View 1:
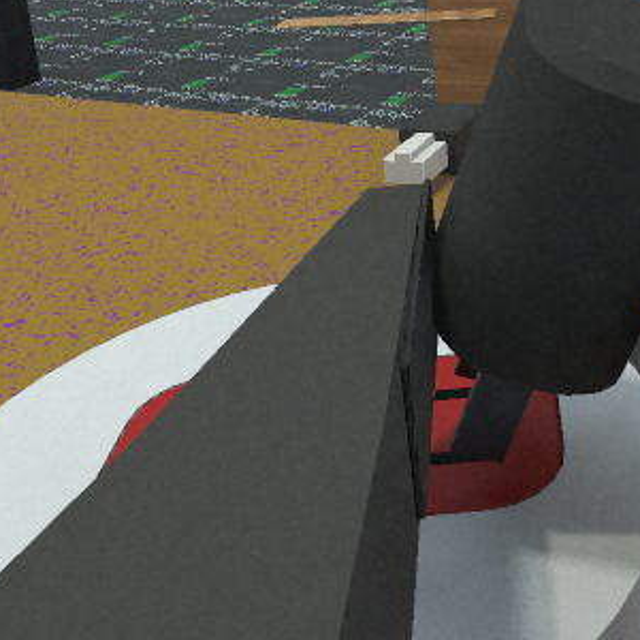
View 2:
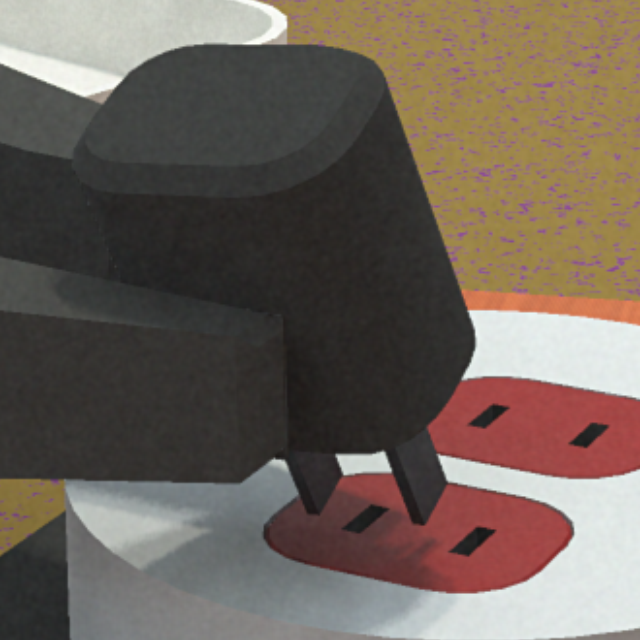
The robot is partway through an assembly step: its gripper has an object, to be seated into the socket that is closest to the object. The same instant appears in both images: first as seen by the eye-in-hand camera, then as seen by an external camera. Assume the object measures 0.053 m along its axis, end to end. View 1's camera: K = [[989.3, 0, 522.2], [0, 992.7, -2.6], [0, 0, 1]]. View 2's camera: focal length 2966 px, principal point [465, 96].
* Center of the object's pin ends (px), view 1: [476, 415]
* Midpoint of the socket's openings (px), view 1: [460, 423]
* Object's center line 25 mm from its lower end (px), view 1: [544, 246]
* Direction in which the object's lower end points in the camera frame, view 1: [-0.33, 0.90, 0.30]
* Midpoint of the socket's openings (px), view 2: [418, 529]
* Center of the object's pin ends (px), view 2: [378, 501]
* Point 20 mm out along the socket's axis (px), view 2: [419, 354]
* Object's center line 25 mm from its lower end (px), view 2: [308, 324]
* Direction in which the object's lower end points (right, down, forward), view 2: [0.27, 0.79, 0.55]
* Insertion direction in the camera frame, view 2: [-0.01, 0.96, 0.29]
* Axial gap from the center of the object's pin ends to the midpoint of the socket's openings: 3.5 mm
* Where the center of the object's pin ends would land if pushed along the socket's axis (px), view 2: [378, 531]
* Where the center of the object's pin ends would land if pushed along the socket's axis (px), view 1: [478, 440]

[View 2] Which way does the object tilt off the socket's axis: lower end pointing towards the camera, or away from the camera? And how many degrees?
18° away

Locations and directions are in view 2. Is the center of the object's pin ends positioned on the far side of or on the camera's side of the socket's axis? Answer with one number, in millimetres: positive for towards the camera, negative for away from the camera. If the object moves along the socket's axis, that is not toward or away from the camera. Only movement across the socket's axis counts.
0.4

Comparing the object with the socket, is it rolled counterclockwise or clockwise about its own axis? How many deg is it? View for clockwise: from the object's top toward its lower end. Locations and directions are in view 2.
0°

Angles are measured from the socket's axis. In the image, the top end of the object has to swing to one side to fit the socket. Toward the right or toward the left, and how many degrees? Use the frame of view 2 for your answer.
Toward the right, 16°

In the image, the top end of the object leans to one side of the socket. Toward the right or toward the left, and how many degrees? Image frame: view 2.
Toward the left, 16°
